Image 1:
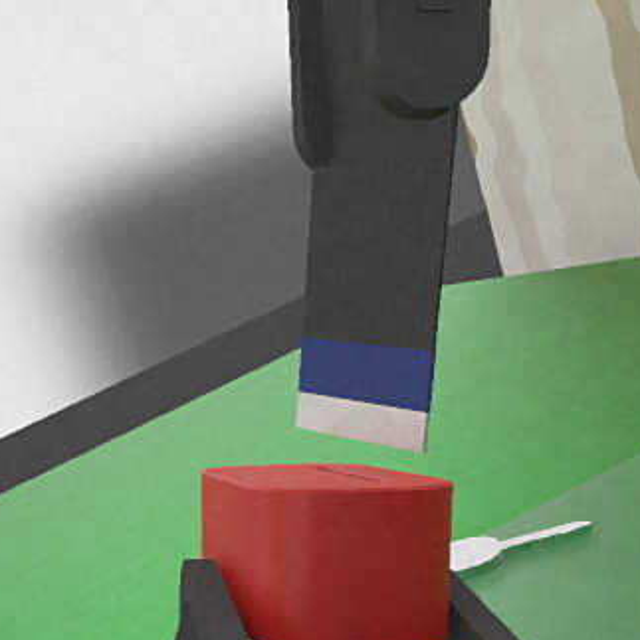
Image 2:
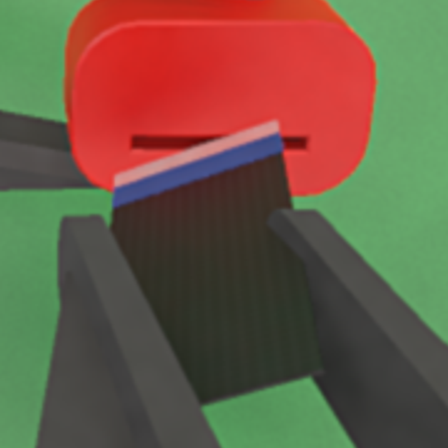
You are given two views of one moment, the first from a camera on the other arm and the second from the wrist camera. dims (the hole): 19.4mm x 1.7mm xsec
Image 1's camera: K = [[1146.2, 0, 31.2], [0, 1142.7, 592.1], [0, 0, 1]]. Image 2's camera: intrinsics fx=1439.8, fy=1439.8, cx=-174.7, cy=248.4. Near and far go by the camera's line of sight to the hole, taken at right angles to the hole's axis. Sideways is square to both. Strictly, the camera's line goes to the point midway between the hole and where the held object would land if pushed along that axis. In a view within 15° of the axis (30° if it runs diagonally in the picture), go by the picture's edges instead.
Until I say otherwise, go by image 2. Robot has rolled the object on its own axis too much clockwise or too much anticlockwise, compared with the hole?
anticlockwise
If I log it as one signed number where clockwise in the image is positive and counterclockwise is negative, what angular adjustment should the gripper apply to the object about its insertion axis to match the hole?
23°
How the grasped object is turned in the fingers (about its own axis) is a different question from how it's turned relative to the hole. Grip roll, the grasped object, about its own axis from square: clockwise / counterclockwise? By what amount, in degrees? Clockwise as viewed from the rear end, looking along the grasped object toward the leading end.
counterclockwise, 24 degrees
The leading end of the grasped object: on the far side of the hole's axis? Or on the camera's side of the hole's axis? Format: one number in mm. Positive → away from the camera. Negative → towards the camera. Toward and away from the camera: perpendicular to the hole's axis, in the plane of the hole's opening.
-2
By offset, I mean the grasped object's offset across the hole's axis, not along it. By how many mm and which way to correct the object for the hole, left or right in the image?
3 mm right
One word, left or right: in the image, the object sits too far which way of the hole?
left
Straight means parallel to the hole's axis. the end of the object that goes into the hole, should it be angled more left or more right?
left
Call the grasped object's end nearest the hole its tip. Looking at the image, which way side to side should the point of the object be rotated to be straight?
Left
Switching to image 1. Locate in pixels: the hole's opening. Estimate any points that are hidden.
[350, 473]
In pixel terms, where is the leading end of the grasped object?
[357, 438]
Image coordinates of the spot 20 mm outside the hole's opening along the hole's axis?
[355, 286]
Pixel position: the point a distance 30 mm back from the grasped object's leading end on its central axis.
[380, 137]
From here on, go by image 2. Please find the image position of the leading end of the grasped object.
[195, 150]
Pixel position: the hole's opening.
[219, 144]
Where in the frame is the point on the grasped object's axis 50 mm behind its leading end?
[200, 357]
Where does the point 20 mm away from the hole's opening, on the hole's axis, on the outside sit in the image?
[249, 209]
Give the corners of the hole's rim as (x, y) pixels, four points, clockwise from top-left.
[132, 137], [308, 137], [306, 151], [131, 150]
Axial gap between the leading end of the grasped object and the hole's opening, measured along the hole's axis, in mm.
4 mm
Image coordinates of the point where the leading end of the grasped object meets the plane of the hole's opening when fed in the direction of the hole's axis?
[190, 138]
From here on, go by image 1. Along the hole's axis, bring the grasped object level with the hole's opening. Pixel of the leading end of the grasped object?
[356, 476]
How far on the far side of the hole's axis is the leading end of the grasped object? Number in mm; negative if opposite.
-3
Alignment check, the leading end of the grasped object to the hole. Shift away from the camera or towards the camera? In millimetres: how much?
away, 3 mm
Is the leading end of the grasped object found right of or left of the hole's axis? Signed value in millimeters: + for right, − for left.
+1
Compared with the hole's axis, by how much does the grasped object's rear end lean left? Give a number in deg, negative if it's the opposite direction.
-3
